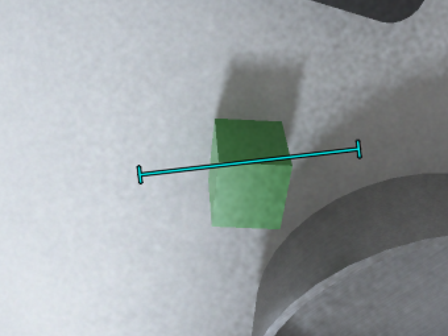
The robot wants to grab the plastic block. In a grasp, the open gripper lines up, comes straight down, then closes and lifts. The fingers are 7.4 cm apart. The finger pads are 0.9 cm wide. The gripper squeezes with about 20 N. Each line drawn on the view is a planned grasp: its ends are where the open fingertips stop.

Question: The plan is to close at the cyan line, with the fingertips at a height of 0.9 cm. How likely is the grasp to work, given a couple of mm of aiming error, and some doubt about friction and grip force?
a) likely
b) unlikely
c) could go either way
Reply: a
